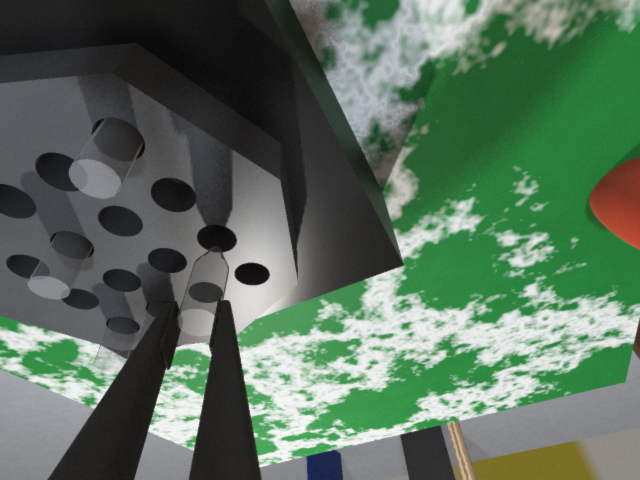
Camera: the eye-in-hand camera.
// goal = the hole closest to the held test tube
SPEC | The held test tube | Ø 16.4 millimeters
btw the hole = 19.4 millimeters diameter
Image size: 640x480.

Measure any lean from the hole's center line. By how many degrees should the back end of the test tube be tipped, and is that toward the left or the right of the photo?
3°, toward the right.
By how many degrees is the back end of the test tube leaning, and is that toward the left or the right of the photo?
3°, toward the left.
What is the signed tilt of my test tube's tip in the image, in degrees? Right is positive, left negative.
3°
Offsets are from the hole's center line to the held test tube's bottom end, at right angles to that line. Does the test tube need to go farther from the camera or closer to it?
Closer to the camera, by 4 mm.
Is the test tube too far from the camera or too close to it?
Too far from the camera, by 4 mm.
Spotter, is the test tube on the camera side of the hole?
No
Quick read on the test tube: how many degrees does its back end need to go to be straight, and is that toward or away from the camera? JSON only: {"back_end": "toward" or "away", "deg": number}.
{"back_end": "away", "deg": 7}
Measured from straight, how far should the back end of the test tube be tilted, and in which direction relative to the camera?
7°, away from the camera
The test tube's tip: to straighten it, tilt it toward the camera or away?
Toward, by 7°.
